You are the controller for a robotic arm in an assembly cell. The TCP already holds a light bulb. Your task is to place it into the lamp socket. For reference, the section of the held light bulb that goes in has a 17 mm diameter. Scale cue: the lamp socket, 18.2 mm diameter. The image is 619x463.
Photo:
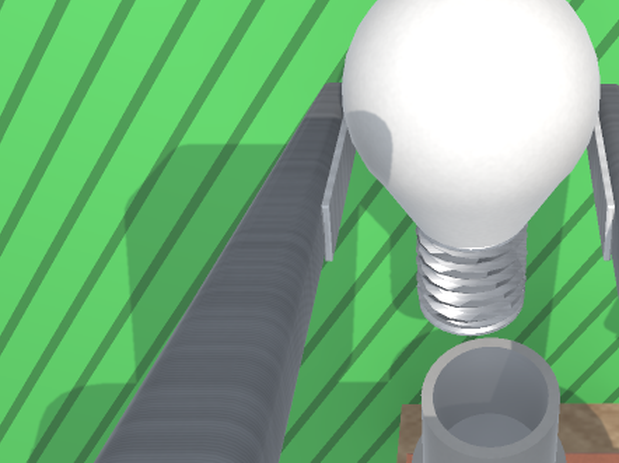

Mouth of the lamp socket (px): (490, 394)
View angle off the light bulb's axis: 48°
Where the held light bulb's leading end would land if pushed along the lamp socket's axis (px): (471, 359)
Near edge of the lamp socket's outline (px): (490, 447)
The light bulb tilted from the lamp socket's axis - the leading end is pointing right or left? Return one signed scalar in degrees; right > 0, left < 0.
0
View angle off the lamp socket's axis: 37°
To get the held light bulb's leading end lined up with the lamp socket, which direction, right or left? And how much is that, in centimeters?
0.3 cm right
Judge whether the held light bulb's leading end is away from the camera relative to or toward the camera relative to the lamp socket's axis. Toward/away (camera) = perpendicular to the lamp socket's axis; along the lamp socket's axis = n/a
Away
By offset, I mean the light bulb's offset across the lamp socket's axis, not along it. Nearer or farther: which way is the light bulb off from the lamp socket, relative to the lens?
Farther
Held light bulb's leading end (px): (471, 299)
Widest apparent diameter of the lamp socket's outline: 116 px
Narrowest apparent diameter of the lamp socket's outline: 100 px
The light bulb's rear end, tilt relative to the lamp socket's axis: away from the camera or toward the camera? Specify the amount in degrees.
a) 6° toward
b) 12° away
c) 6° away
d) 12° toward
c
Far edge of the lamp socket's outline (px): (491, 346)
